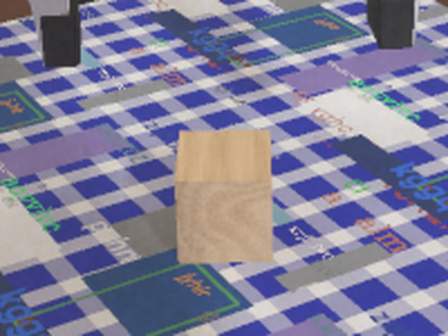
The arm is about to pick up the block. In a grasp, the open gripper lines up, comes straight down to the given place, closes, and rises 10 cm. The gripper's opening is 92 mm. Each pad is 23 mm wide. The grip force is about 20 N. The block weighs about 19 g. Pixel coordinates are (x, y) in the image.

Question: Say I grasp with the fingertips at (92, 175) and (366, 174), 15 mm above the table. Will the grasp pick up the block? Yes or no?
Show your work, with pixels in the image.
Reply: Way in: clear.
The fingers overlap it by 15 mm from their tips.
Width at the pads: 30 mm
Once gripped, the pads press on it head-on.
Weight: about 19 g
Center of mass: (225, 195), 12 mm horizontally from the middle of where it's gripped
The pads can hold that.
Answer: Yes
